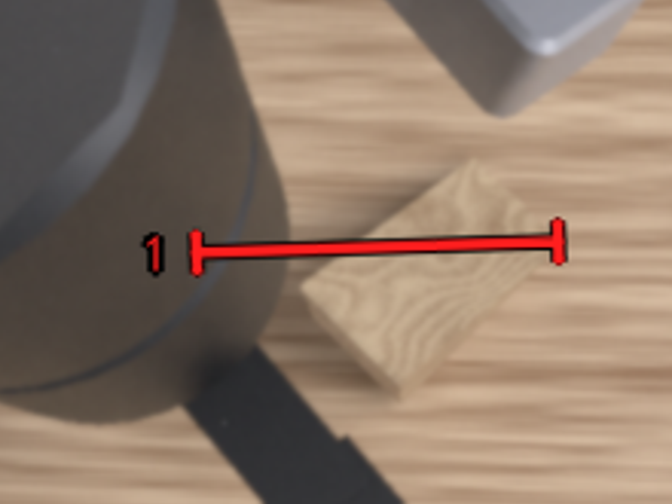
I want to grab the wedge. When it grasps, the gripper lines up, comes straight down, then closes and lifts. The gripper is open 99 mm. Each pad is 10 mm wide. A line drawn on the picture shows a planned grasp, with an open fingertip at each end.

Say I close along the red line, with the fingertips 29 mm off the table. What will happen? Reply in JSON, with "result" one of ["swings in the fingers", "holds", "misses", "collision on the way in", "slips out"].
{"result": "slips out"}
